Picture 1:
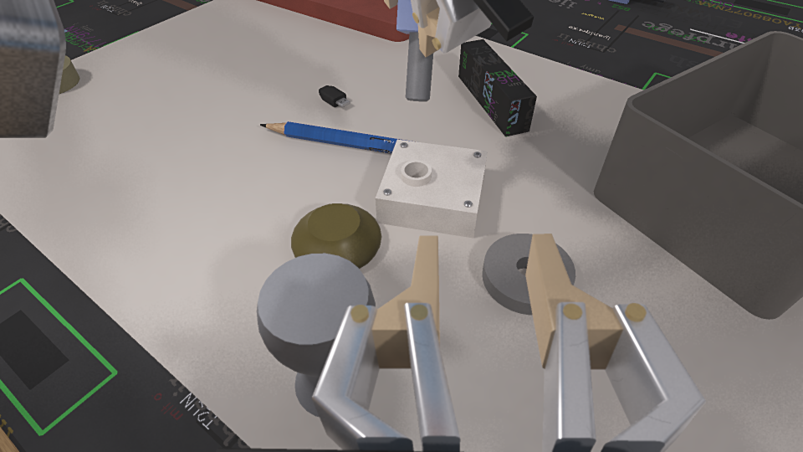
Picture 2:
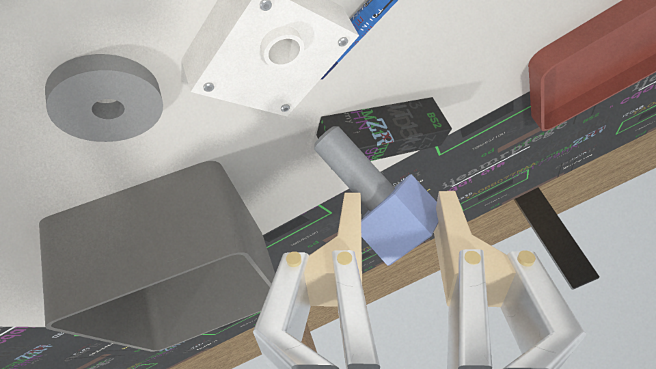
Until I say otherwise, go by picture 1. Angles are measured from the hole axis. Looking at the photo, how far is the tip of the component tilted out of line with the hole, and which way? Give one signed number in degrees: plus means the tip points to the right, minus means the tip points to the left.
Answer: -3°
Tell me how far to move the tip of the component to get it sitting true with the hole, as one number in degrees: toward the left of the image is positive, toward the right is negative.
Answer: -3°
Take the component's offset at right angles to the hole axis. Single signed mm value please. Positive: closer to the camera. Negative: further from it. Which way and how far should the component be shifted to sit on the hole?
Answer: 1
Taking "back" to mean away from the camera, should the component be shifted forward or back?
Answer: forward
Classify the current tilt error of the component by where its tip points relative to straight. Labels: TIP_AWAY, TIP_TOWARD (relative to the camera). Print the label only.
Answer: TIP_TOWARD
